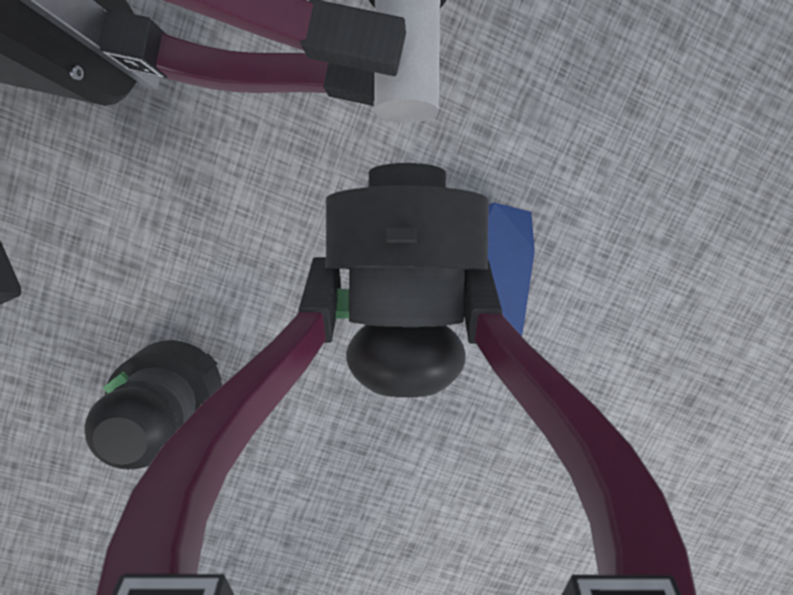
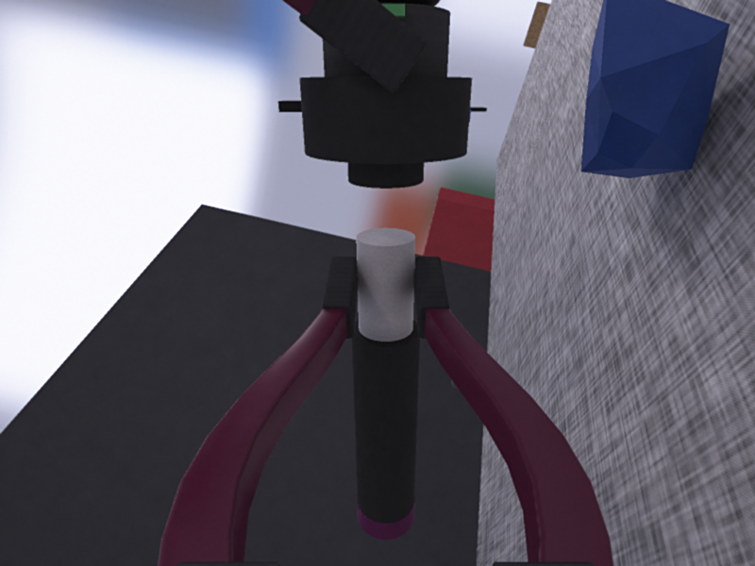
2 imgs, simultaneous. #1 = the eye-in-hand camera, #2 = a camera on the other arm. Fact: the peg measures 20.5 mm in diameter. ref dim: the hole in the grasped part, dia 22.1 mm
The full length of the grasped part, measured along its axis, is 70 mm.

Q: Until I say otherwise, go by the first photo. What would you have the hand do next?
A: It's lined up and straight, so guide it straight on.
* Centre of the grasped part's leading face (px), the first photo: [407, 172]
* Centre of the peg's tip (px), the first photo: [406, 111]
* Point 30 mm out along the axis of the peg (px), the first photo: [405, 206]
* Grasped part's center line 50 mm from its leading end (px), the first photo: [406, 328]
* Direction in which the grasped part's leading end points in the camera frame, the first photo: [0.01, -1.00, -0.03]
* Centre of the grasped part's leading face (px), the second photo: [385, 180]
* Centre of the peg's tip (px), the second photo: [385, 236]
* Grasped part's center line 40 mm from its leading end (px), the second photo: [385, 44]
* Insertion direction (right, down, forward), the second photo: [0.00, 0.92, 0.40]
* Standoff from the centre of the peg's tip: 19.0 mm
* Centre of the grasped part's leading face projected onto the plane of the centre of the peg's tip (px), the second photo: [385, 236]
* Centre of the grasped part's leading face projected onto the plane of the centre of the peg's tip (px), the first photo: [407, 111]
